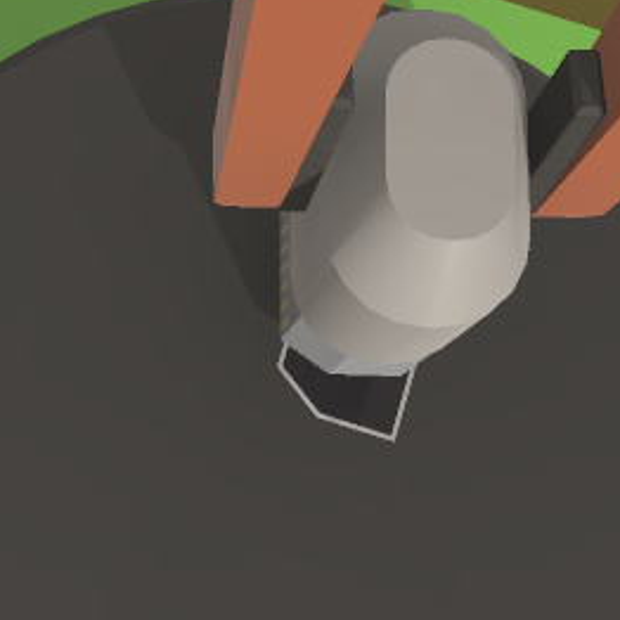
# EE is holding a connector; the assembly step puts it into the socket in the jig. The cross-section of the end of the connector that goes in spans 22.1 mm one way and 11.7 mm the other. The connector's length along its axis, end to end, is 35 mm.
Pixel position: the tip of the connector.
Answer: [339, 266]

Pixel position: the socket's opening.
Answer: [362, 310]

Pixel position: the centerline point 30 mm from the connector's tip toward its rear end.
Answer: [432, 159]

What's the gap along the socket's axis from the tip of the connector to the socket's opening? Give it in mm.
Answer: 3 mm

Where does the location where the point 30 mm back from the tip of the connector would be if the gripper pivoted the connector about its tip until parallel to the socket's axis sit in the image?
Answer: [439, 175]

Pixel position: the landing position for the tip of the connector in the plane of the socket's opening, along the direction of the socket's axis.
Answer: [332, 272]

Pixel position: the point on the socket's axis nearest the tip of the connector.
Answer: [370, 305]

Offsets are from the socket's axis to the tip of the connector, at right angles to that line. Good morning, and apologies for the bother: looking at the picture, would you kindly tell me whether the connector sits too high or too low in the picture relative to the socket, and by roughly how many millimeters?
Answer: Too high, by 4 mm

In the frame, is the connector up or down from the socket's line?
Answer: It's up from the line in the frame.

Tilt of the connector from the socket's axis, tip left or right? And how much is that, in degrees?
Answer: Right, 1 degree

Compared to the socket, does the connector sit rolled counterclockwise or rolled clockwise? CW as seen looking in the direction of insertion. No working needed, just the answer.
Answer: Counterclockwise

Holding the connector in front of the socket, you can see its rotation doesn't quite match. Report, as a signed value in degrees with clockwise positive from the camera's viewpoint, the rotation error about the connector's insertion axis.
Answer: -16 degrees

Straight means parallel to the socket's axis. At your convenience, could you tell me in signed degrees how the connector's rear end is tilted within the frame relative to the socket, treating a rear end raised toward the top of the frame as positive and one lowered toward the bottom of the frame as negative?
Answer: +3°
